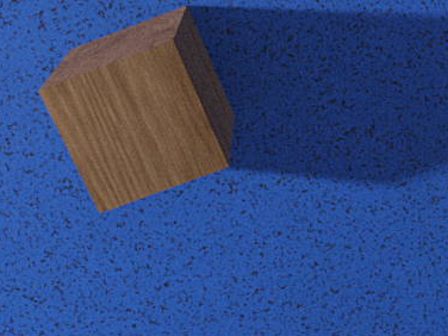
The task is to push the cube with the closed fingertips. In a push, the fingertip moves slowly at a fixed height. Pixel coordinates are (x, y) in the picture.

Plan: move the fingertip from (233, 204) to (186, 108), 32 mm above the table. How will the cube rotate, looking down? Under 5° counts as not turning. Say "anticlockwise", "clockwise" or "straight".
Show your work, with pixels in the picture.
In the picture, it goes mostly up.
The center of mass is at (145, 104). Projected to the push's height, it's at (142, 111).
The push's line passes right of the center of mass.
Pushing up, right of the center of mass, turns it counterclockwise.
Answer: anticlockwise
